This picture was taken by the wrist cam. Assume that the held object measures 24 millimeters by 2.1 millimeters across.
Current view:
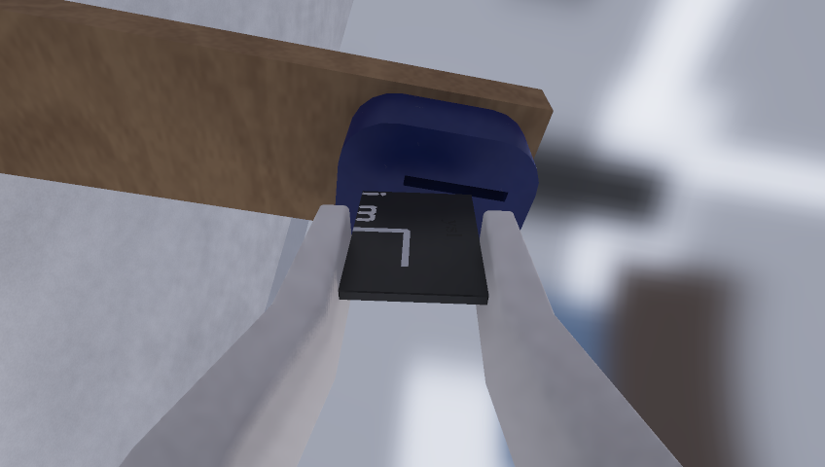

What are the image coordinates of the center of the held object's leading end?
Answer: [416, 196]

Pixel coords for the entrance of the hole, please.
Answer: [455, 188]

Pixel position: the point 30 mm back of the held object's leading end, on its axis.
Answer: [413, 289]

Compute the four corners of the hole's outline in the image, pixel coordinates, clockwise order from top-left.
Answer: [404, 175], [508, 192], [504, 201], [402, 185]

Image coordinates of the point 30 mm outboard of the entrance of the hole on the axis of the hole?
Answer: [463, 282]

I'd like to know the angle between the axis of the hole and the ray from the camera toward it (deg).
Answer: 34°

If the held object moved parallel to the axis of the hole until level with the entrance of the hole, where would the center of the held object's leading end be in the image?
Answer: [417, 182]

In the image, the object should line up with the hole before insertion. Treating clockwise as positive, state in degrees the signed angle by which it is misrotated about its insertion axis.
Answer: -8°

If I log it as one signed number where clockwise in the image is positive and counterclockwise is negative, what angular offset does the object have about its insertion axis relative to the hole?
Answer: -8°

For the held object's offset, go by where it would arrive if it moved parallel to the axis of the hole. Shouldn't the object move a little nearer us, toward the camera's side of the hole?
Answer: No

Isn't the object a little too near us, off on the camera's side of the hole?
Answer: Yes

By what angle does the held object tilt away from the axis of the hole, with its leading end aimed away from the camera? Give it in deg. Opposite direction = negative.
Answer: +4

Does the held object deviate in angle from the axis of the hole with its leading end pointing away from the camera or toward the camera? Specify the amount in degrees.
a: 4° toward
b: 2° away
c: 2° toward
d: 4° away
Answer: d

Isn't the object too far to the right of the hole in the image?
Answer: No

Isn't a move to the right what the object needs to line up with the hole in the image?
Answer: Yes
